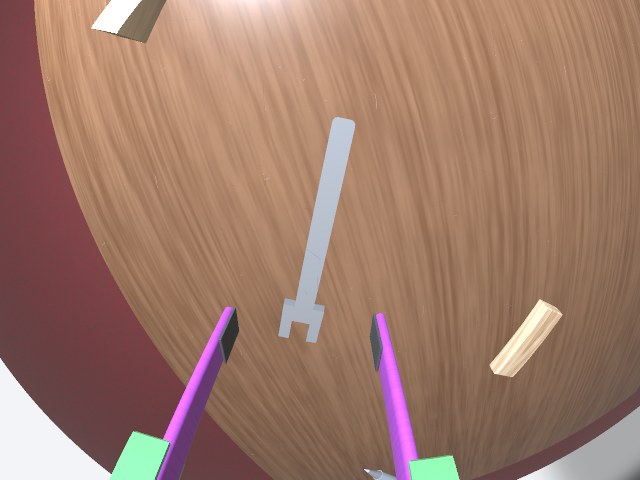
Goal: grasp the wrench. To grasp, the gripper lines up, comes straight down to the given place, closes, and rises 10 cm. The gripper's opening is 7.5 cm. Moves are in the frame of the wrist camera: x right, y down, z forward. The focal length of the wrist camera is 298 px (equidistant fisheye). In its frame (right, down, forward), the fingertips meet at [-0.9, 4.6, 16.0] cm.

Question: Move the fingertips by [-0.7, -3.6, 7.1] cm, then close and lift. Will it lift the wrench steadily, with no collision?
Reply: Yes

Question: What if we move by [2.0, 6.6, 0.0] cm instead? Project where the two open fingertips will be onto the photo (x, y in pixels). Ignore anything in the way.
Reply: [277, 419] and [397, 421]

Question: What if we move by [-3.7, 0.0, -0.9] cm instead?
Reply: [173, 319] and [304, 331]

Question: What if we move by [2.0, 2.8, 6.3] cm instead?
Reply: [285, 333] and [381, 336]

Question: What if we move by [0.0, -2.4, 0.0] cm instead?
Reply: [236, 276] and [372, 282]

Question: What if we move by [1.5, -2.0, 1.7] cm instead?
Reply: [267, 281] and [390, 285]

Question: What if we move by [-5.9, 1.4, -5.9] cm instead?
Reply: [93, 366] and [241, 400]

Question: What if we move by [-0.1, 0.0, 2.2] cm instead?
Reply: [245, 310] and [363, 315]

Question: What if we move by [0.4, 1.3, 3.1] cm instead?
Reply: [256, 326] and [369, 330]
